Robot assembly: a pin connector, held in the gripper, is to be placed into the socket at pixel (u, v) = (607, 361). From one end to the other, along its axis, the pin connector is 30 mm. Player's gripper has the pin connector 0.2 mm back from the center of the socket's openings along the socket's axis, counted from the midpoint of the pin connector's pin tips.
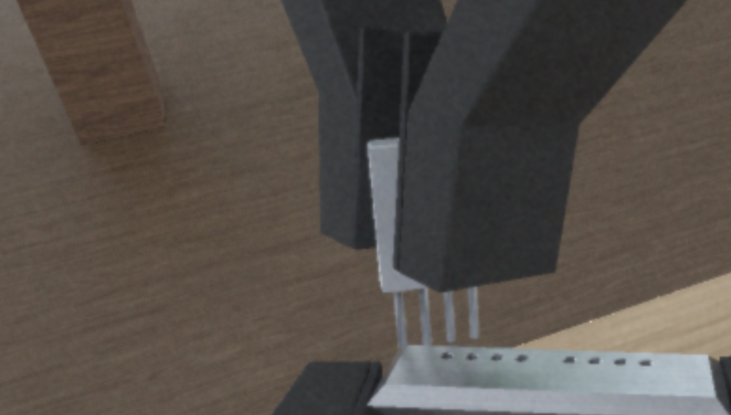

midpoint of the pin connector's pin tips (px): (439, 341)
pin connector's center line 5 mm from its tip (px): (437, 309)
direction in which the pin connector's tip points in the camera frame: [0.03, 0.96, 0.28]
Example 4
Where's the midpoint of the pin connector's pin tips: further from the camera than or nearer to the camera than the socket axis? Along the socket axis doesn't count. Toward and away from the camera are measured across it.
further
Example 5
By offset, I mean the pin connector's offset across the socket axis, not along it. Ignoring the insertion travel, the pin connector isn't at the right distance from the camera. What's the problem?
It's too far from the camera.
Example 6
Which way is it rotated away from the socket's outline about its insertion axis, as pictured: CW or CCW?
CCW
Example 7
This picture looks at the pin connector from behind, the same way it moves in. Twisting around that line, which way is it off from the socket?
Counterclockwise.
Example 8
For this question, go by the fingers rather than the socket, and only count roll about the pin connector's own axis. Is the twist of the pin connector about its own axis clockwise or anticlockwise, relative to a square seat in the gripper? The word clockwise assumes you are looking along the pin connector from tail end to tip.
clockwise
